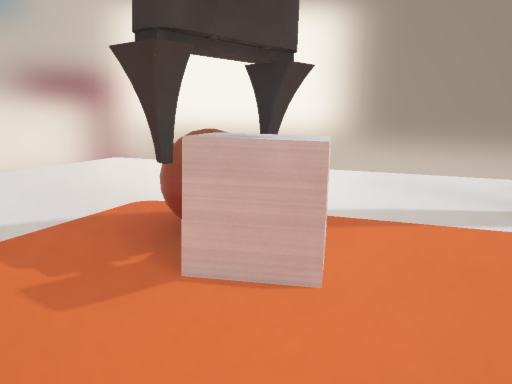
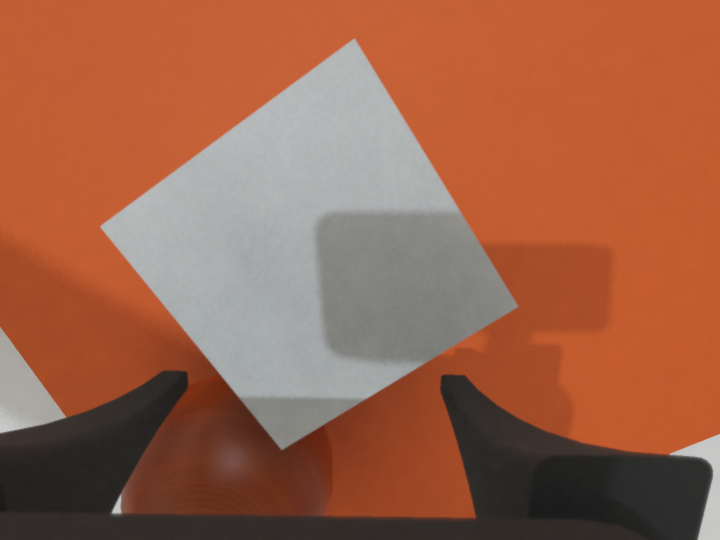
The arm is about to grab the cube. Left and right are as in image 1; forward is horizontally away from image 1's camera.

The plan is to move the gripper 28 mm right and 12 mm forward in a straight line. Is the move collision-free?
No.
